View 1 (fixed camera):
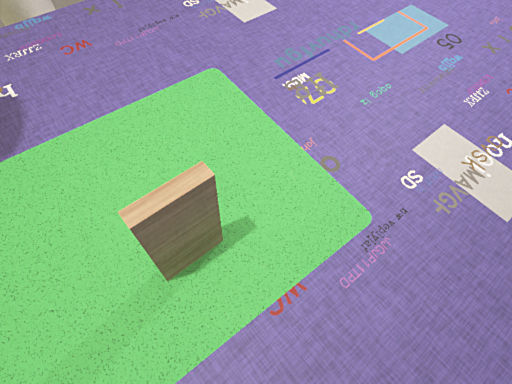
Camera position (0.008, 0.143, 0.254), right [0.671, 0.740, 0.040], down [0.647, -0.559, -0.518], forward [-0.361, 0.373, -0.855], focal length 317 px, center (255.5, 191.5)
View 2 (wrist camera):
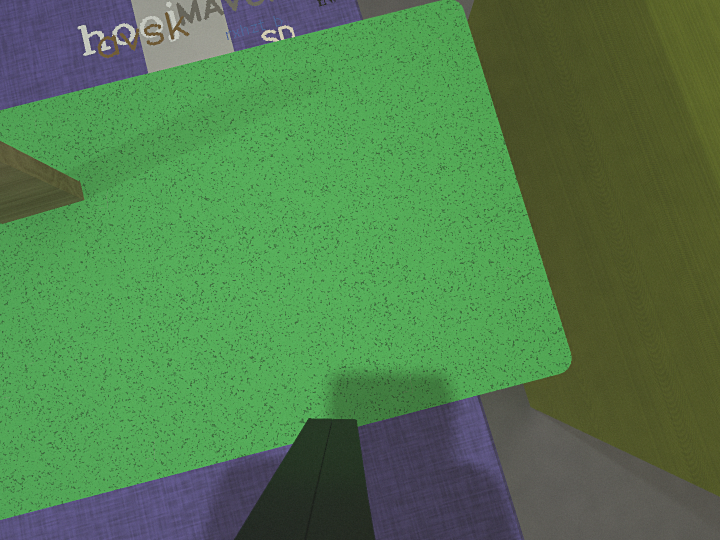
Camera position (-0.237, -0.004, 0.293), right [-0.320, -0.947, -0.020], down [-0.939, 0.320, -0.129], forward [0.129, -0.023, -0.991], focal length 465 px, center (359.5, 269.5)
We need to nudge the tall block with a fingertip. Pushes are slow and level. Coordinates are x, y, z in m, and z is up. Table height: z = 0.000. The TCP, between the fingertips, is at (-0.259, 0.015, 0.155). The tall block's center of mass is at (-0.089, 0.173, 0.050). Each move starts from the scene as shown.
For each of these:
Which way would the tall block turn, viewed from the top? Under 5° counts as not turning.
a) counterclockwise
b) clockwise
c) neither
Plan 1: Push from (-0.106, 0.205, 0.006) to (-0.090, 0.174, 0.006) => b
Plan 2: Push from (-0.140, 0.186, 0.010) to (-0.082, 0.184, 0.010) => b
